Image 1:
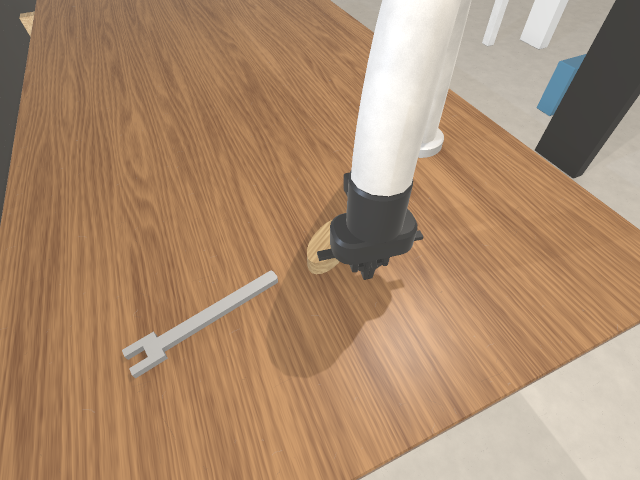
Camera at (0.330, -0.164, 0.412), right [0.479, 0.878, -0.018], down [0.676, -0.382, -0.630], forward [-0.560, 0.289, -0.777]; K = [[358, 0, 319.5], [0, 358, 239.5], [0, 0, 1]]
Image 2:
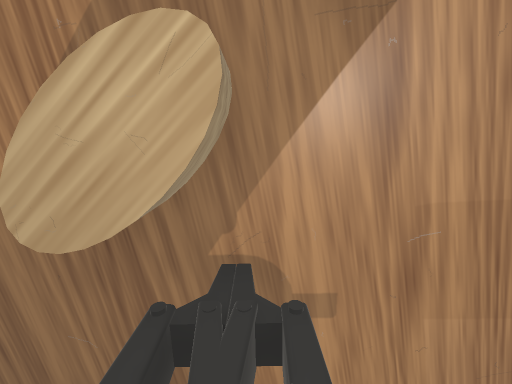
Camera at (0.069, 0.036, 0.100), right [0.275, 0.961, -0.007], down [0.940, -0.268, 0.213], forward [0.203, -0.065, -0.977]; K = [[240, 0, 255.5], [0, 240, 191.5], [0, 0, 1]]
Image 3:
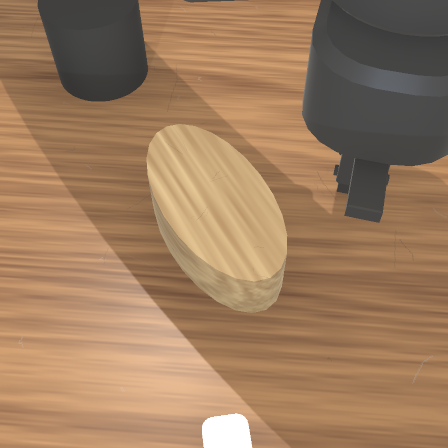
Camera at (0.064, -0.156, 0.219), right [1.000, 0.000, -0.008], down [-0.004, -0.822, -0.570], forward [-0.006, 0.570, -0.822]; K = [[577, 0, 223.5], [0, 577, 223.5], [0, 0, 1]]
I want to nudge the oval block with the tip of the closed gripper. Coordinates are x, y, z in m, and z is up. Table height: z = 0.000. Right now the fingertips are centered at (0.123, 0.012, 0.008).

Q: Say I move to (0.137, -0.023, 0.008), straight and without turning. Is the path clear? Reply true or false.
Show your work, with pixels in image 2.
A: Path of the gripper's tip: (236, 279) to (170, 326)
Height above the table: 0.008 m to 0.008 m
Nothing is in the way.
Answer: true

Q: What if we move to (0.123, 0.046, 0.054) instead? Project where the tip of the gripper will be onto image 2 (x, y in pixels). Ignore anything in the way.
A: (362, 357)

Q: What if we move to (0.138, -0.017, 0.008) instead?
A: (183, 324)
